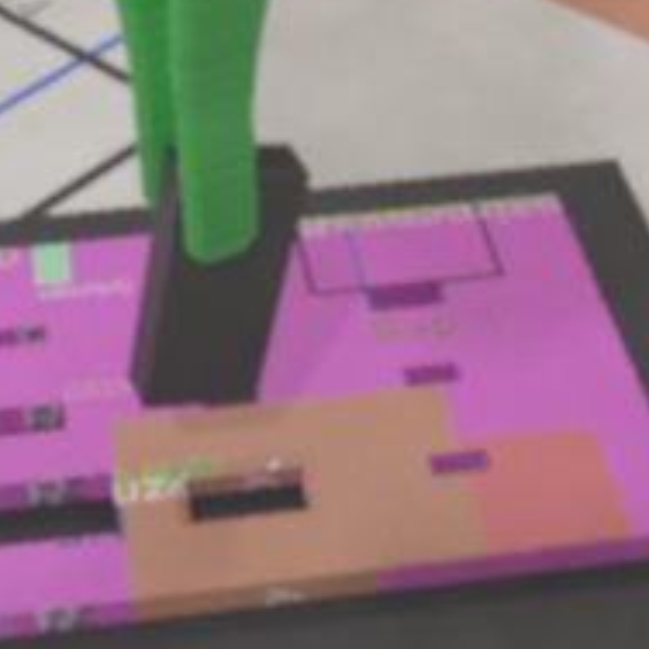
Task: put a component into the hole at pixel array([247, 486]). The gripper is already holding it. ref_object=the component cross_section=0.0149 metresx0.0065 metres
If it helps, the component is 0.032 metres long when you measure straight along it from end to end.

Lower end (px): (191, 390)
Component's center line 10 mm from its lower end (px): (204, 324)
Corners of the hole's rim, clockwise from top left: (183, 472), (302, 458), (312, 501), (190, 515)
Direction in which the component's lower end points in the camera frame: [-0.19, 0.71, 0.68]
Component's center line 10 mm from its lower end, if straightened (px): (187, 330)
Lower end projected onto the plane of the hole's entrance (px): (196, 475)

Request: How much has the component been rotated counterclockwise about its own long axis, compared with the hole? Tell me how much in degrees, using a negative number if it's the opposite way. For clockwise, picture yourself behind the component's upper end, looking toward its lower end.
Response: 11.4

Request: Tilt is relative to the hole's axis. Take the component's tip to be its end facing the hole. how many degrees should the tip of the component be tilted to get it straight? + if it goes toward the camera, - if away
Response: -7.2°

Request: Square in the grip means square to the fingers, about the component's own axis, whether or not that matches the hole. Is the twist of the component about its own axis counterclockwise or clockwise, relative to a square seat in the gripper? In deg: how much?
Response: Clockwise, 8.9°

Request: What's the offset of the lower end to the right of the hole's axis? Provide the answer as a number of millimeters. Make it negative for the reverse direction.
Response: -7

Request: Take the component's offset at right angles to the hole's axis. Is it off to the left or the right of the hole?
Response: left

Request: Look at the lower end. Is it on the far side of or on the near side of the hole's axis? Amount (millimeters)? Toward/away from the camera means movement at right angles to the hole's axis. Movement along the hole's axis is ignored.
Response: Far side, 2 mm

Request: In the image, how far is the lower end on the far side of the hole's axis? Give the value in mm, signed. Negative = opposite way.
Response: 2

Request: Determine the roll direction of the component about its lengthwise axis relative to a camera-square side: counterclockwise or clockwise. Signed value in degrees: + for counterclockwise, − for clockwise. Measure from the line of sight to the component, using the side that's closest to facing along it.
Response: 25.6
